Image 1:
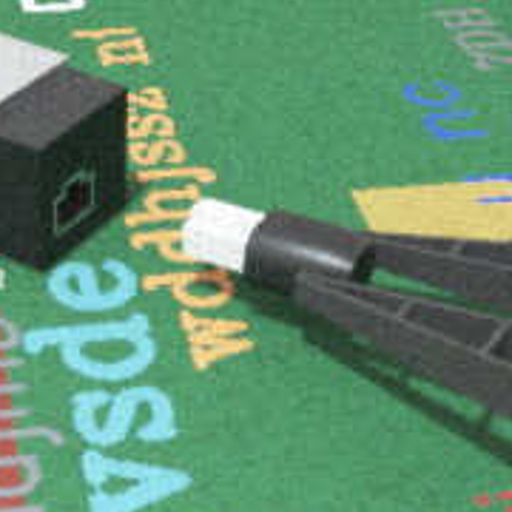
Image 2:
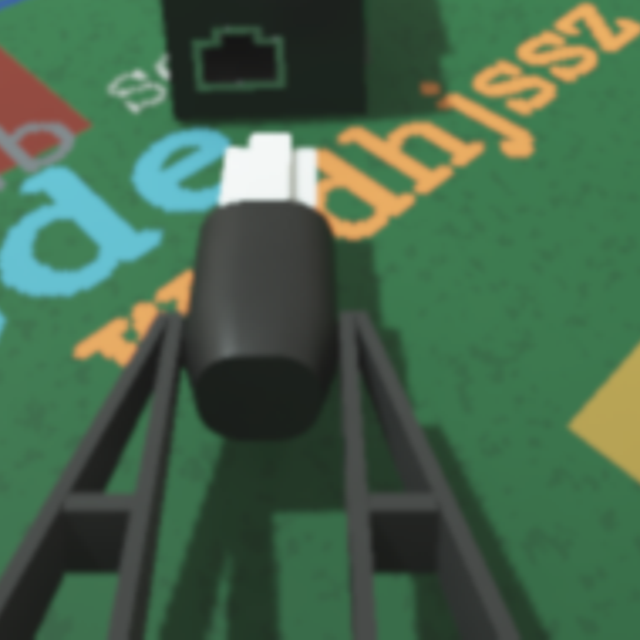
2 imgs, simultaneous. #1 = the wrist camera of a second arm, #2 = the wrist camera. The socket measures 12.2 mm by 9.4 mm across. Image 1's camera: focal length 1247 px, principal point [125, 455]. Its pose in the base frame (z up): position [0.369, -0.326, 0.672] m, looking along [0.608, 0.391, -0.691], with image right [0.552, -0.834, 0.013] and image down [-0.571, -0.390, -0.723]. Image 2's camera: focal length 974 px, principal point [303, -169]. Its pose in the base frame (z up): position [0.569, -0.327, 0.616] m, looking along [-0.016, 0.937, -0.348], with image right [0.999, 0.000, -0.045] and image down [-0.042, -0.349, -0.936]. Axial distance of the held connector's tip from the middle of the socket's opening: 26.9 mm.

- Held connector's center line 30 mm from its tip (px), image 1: [328, 266]
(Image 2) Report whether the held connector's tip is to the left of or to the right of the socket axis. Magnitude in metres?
Right, 0.0059 m
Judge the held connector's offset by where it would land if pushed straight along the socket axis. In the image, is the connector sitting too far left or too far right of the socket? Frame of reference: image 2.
Right
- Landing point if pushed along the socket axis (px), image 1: [90, 187]
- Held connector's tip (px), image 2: [271, 169]
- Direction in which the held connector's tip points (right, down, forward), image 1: [-0.83, -0.34, 0.44]
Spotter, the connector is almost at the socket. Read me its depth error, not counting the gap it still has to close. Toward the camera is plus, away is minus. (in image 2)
+1.9 mm
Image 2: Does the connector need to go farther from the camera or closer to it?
Farther from the camera, by 1.9 mm.
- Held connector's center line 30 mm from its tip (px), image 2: [261, 344]
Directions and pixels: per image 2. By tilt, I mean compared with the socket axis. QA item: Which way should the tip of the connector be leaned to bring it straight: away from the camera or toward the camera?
The tip should be leaned 4° toward the camera.
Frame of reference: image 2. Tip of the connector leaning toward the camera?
No
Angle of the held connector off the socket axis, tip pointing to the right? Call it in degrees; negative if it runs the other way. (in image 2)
1
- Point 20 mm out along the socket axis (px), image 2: [230, 144]
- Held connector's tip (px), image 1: [197, 227]
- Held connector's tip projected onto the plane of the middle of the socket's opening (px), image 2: [276, 56]
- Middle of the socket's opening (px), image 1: [74, 204]
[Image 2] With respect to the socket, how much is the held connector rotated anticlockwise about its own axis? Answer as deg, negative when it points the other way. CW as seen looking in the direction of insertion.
-3
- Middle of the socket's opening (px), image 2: [239, 64]
